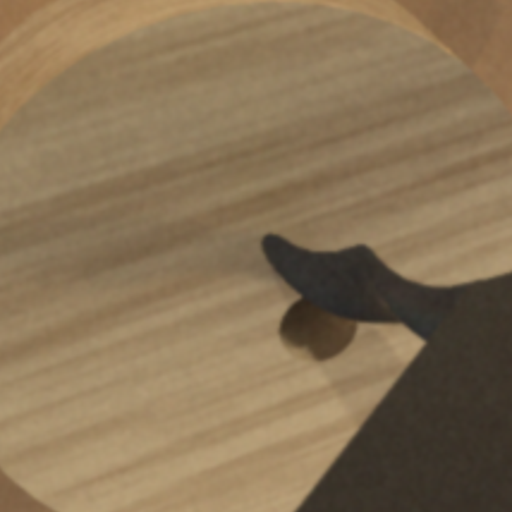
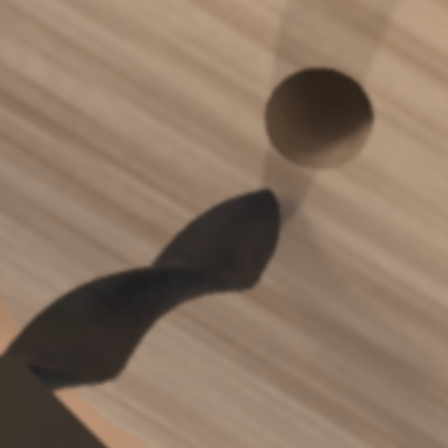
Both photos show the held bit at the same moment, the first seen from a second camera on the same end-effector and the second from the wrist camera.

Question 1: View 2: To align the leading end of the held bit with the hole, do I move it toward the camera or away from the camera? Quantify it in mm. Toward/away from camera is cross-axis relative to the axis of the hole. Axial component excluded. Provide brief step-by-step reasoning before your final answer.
View 2: leading end at (262, 229), hole at (318, 119)
View 1: leading end at (286, 260), hole at (319, 327)
Let g be the gap along the axis, d the offset away from view 2's camera, and s the offset to the right in view 2
s ≈ -1.0 mm
In view 2 it looks 12.0 mm out along the axis: 0.4 g + 0.92 d + 0.01 s = 12.0
In view 1 it looks -9.3 mm out along the axis: 0.55 g - 0.84 d + 0.02 s = -9.3
Solving: g = 1.8 mm, d = 12.3 mm
Answer: Toward, 12.3 mm

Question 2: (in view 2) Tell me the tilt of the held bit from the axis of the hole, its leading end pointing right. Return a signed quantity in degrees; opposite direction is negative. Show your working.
Leading end at (262, 229)
30 mm back along its center line: (84, 339)
If it were straight, that would be at (200, 377)
The difference has a component of 123.3 px left
At about 11.01 px/mm, that's 123.3 / 11.01 = 11.2 mm
Its rear end leans asin(11.2 / 30) = 22° that way, so its leading end points right
Answer: 22

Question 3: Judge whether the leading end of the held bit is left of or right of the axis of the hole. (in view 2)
Left
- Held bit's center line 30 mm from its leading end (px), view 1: (431, 305)
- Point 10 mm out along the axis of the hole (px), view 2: (301, 161)
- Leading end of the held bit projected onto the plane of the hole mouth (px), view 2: (265, 221)
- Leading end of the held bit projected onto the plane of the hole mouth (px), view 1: (282, 253)

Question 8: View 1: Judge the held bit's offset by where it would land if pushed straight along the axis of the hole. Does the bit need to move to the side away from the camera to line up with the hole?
Yes

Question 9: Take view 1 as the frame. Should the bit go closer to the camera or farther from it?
Farther
